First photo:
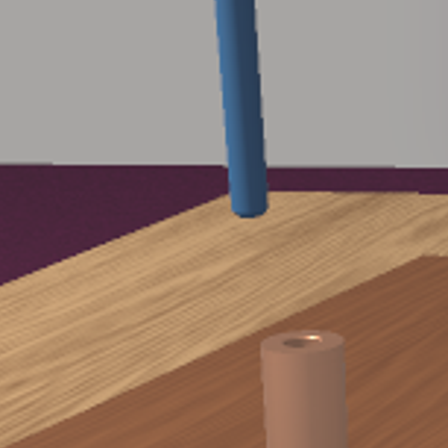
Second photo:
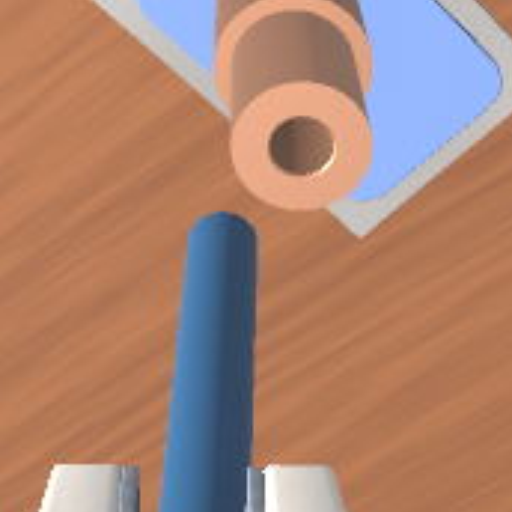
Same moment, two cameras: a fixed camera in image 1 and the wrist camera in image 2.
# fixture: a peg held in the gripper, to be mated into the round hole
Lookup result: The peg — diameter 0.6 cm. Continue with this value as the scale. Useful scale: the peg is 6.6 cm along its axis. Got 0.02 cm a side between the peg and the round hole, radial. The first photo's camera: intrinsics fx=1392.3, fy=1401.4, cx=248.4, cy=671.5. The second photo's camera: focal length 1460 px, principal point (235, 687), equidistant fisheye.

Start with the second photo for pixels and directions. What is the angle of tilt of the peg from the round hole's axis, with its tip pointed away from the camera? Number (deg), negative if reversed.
-2
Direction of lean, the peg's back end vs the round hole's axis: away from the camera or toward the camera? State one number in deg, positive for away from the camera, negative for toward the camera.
2
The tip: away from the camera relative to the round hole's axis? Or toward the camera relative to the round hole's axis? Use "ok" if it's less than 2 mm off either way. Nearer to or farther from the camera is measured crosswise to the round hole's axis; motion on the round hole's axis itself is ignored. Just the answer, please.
ok
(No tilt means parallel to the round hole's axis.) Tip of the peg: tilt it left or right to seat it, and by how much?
Left by 2°
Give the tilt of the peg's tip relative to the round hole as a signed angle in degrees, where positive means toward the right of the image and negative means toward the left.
+2°
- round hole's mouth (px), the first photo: (302, 341)
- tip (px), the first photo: (250, 214)
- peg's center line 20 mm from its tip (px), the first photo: (240, 78)
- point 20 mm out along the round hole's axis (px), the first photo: (296, 217)
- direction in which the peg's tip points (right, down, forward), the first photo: [0.08, 0.85, 0.51]
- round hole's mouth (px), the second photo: (301, 147)
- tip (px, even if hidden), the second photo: (223, 237)
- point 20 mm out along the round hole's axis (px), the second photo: (311, 234)
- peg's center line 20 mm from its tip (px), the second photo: (214, 363)
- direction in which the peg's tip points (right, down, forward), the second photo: [0.03, -0.72, 0.69]
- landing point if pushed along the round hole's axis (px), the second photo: (224, 144)
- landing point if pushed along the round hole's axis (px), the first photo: (259, 348)
